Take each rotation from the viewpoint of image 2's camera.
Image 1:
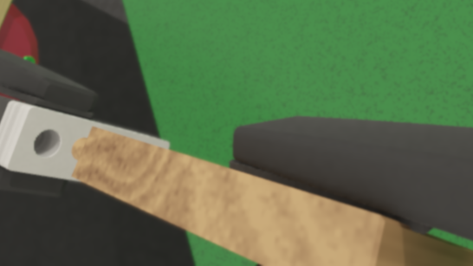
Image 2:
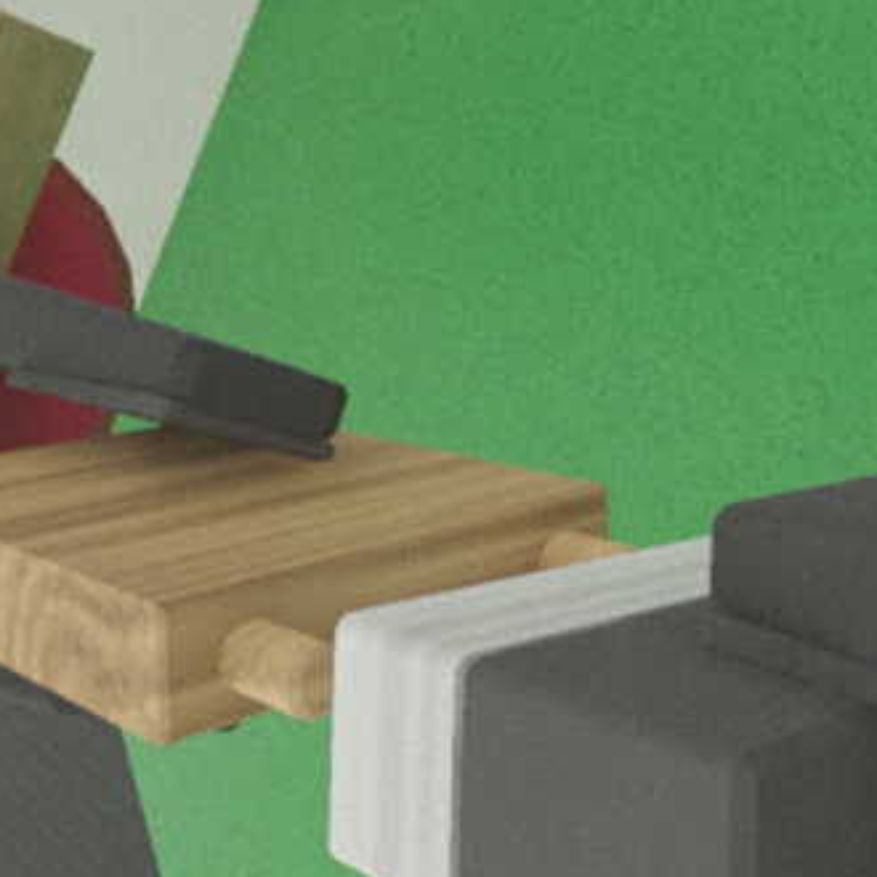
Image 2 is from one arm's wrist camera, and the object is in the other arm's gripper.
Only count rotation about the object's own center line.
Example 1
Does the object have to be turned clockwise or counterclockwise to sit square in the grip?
Clockwise
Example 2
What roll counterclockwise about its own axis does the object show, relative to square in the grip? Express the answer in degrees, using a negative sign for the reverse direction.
23
